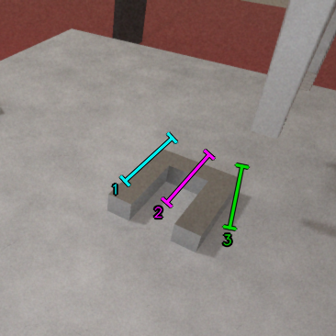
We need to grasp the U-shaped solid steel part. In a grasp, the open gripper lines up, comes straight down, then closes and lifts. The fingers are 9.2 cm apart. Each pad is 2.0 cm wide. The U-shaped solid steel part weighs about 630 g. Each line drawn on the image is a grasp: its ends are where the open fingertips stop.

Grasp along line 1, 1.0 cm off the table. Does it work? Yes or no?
No
